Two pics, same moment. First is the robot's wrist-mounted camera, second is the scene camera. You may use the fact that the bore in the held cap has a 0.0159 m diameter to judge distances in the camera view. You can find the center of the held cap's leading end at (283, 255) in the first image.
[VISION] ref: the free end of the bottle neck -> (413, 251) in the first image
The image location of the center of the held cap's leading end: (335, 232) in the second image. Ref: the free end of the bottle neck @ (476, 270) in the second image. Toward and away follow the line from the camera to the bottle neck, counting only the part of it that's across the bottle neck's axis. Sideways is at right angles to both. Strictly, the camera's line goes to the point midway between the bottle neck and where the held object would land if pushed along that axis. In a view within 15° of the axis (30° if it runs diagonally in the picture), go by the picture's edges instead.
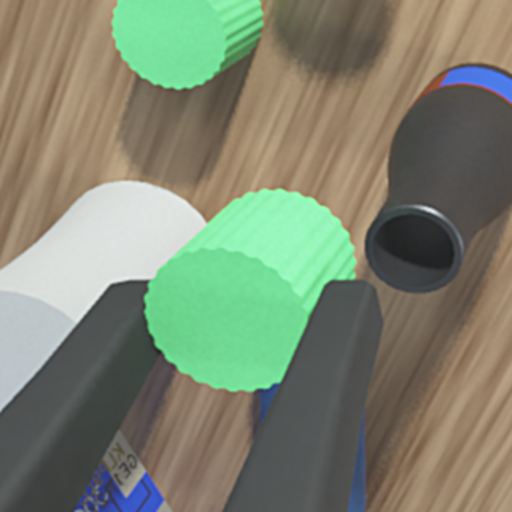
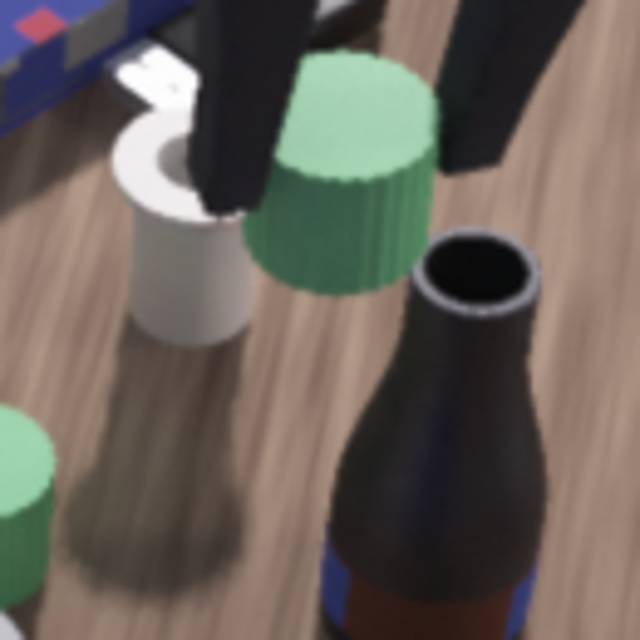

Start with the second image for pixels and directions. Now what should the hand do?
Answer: Move the held cap 1.60 cm right and 0.43 cm to the far side. Then guide it straight on.
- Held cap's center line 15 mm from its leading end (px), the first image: (233, 314)
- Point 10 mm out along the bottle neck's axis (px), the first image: (396, 285)
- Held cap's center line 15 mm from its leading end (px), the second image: (343, 127)
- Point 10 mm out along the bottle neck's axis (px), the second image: (487, 201)
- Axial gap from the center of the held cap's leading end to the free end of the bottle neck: 0.67 cm
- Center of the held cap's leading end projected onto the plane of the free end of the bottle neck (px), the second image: (329, 278)
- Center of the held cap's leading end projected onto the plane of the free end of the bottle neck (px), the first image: (300, 233)
